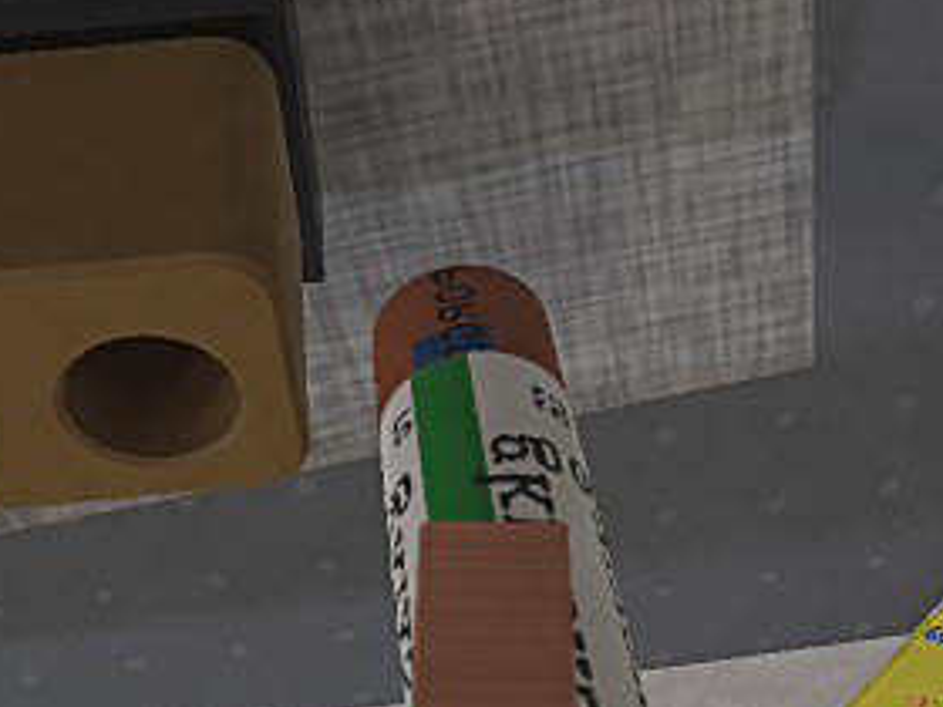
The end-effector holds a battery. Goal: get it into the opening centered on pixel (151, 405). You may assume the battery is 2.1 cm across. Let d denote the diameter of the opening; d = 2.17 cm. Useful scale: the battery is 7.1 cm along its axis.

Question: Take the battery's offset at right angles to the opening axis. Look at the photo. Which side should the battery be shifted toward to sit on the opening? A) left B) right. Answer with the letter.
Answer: A
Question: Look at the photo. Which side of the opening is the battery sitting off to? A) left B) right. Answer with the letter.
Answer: B
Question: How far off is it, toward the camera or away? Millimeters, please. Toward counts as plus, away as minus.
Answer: +12.7 mm
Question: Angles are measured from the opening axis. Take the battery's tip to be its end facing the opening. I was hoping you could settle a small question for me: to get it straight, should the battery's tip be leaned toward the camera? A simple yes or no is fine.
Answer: Yes
